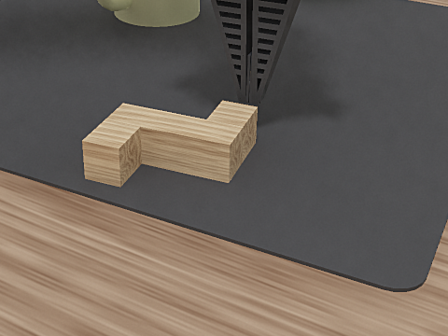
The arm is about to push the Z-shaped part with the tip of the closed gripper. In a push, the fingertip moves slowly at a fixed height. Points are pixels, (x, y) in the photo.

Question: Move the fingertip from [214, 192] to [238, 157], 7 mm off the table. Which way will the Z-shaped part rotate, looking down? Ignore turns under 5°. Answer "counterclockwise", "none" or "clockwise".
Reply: counterclockwise
